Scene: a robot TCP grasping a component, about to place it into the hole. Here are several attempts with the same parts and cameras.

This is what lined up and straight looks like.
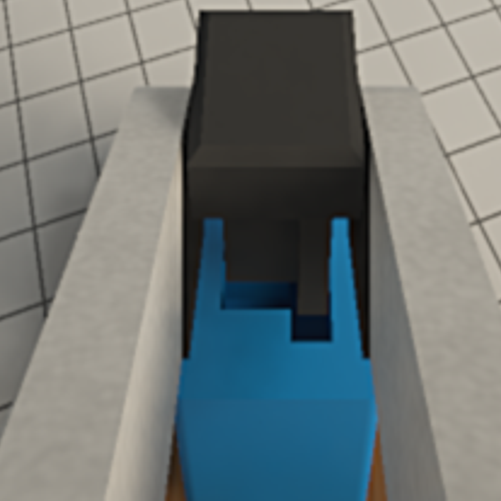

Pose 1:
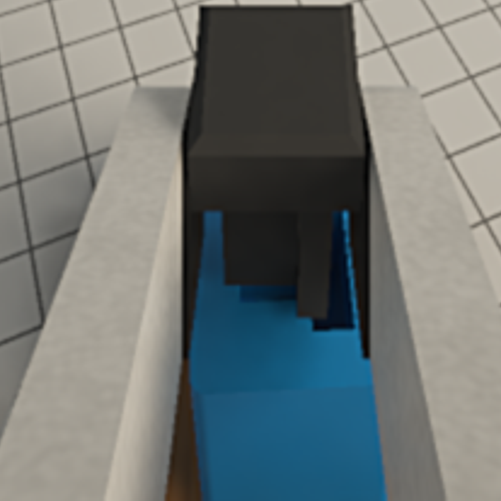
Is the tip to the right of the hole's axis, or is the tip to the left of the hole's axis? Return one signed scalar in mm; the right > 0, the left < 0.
-1.7
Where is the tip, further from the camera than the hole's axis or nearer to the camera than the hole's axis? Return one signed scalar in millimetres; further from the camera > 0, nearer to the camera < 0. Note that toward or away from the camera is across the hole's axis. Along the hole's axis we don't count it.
-0.1
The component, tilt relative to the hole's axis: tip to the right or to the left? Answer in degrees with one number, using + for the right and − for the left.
-0.3
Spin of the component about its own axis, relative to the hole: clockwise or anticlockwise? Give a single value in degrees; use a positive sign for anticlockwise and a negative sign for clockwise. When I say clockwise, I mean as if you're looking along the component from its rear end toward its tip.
-2.6
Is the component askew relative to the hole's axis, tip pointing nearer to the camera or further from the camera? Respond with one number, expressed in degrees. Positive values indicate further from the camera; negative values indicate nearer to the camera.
0.2
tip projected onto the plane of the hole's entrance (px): (275, 270)

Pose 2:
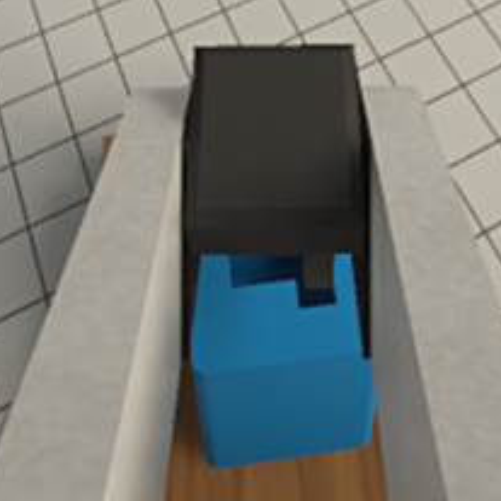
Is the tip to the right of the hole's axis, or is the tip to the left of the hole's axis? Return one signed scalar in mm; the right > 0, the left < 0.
0.4
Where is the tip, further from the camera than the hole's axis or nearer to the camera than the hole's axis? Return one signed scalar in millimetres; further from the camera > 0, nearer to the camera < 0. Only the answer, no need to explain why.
-2.1
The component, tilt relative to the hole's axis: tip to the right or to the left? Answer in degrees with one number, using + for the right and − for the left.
1.3
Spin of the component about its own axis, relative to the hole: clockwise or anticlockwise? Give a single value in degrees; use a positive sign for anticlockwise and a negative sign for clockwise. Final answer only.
-6.7
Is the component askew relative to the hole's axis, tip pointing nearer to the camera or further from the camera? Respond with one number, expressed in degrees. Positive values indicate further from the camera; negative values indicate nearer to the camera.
9.5
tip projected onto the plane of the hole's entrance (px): (283, 277)

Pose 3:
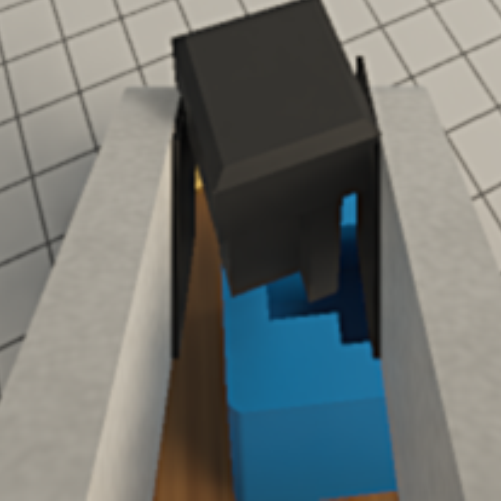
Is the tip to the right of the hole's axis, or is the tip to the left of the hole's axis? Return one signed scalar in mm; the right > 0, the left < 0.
-4.6
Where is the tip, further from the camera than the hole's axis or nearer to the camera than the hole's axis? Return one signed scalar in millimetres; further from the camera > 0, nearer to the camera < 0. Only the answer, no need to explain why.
-0.8
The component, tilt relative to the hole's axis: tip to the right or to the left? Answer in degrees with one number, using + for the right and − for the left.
0.3
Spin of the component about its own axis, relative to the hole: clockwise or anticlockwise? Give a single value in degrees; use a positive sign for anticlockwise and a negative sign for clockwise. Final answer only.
13.8
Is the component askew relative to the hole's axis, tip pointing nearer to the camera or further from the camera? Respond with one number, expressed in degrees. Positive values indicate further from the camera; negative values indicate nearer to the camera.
-1.6
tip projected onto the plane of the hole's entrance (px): (272, 290)

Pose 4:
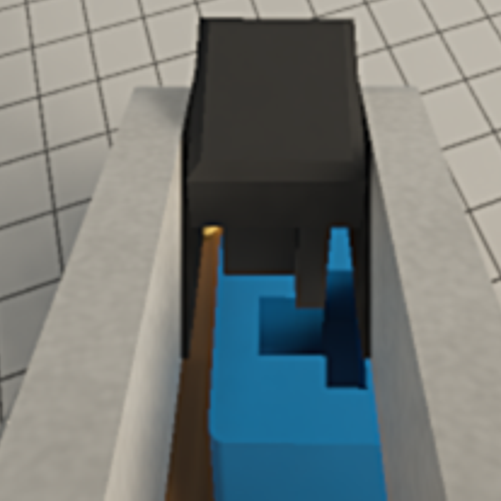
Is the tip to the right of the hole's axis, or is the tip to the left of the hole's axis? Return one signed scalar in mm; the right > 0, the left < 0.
-3.7
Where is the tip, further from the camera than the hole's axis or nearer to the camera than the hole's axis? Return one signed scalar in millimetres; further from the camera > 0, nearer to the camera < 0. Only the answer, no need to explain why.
1.0
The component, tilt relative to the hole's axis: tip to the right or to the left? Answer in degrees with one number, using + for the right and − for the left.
-0.8
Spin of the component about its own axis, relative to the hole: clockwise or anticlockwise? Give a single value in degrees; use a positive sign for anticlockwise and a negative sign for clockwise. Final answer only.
0.7
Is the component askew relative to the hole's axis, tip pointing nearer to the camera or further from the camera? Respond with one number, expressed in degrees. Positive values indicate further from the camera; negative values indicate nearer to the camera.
5.7
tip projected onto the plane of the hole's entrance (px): (273, 313)

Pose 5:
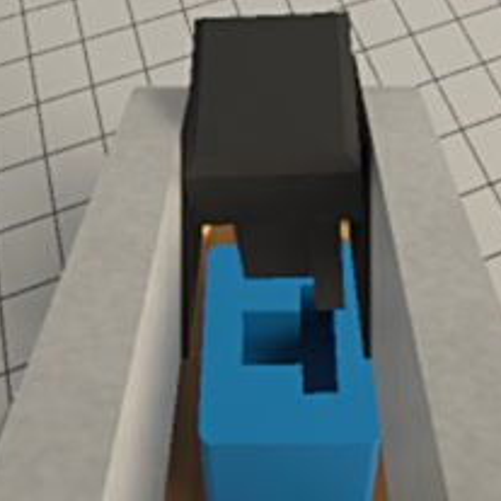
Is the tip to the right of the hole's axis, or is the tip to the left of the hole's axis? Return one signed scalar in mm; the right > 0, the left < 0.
0.3
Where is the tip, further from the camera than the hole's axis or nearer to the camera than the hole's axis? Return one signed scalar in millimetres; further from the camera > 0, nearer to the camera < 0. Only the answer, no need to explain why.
-3.1
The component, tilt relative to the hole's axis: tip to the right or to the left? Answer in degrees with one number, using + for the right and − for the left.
4.0
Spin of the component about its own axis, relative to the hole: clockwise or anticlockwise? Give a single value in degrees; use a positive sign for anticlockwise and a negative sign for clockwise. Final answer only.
-0.4
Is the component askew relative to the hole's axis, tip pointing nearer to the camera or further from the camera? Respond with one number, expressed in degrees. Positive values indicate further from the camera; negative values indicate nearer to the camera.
1.8
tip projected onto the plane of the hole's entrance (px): (291, 371)

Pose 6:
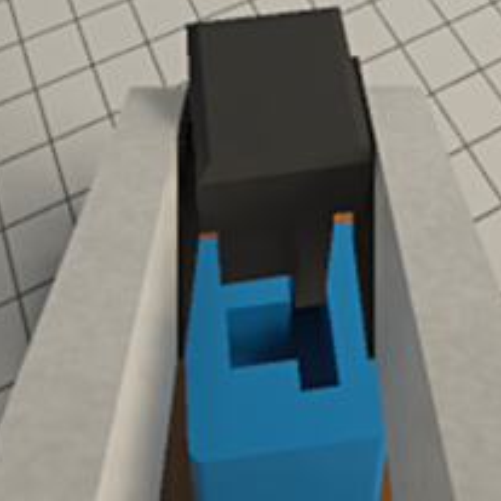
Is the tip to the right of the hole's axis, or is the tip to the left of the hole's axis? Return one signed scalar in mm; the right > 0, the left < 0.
-1.2
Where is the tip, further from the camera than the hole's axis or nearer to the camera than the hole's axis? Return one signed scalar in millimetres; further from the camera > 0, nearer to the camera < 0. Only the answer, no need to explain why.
1.2
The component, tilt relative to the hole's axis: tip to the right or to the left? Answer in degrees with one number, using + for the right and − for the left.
-1.5
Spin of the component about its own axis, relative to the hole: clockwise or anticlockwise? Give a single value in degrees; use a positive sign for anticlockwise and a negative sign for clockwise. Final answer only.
1.6
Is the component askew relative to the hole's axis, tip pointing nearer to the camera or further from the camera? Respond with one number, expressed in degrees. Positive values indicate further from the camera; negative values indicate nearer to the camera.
1.4
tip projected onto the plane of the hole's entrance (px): (267, 317)

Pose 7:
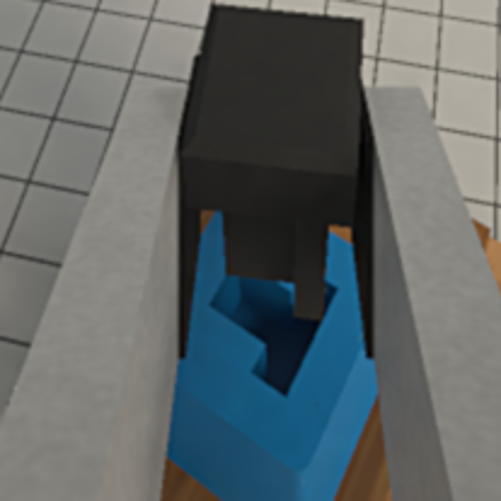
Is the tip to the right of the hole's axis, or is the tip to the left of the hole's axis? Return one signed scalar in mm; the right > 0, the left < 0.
1.3
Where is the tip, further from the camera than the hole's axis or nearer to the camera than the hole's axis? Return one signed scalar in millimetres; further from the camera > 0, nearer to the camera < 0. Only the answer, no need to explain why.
0.4
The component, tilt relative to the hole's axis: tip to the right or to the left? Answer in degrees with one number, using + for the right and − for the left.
-1.4
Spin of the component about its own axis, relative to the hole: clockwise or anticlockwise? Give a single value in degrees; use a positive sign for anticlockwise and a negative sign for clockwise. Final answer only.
24.0
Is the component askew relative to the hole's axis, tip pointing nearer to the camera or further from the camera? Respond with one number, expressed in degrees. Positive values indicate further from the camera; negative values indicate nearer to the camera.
-1.7
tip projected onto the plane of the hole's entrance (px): (279, 303)
